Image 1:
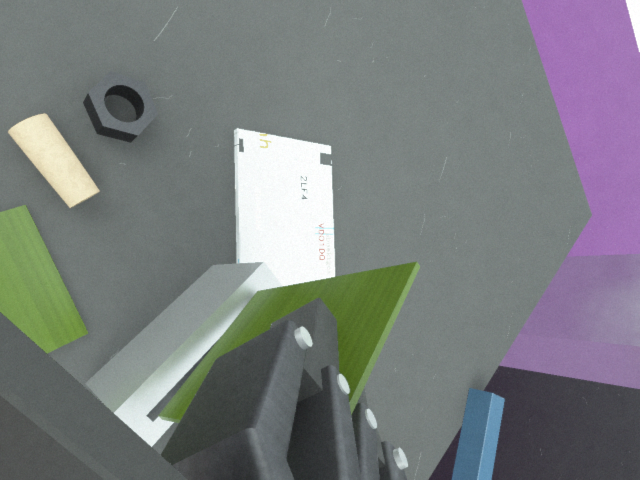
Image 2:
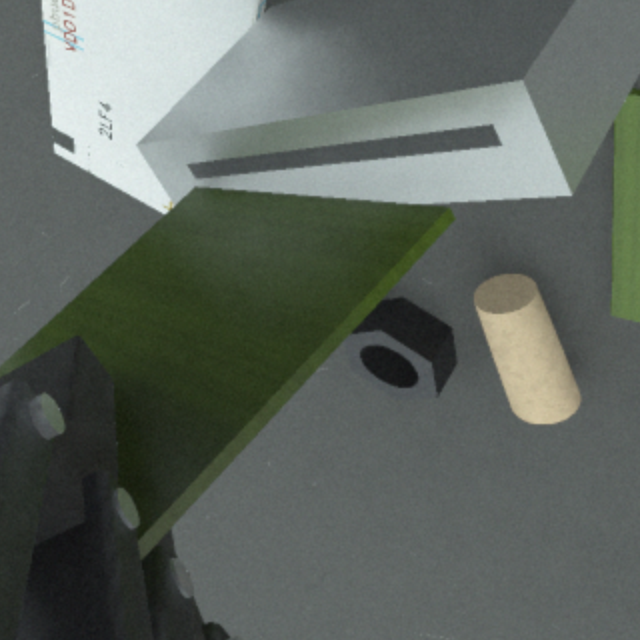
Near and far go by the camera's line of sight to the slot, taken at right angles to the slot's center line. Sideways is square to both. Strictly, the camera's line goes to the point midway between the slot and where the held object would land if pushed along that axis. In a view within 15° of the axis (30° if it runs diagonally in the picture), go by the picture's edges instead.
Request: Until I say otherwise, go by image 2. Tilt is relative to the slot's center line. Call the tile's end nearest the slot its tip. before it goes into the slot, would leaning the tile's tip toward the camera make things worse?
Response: yes
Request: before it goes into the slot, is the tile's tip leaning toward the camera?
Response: yes
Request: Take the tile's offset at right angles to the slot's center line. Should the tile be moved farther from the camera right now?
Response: No
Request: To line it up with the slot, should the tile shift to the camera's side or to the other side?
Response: the camera's side
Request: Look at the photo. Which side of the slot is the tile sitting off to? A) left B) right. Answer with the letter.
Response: B
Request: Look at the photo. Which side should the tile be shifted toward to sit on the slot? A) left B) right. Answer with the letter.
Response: A
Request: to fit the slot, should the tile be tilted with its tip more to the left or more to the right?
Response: left
